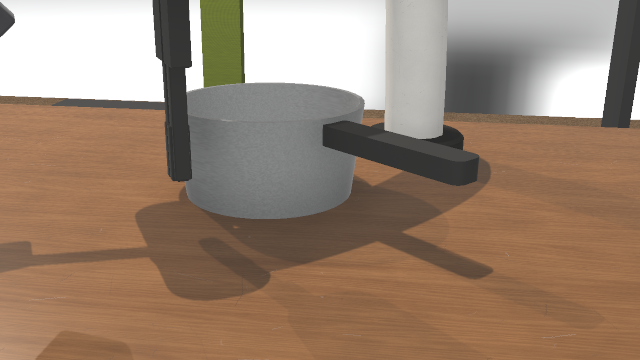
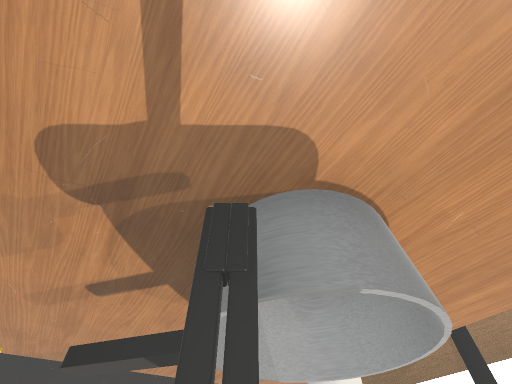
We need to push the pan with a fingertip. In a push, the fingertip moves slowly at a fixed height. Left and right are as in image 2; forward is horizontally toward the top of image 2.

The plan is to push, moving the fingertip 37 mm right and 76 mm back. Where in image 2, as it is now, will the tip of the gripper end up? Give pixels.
[293, 290]

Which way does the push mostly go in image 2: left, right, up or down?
down

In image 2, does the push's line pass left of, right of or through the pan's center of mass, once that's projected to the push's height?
Through it

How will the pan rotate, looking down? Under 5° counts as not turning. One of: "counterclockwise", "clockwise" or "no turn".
no turn
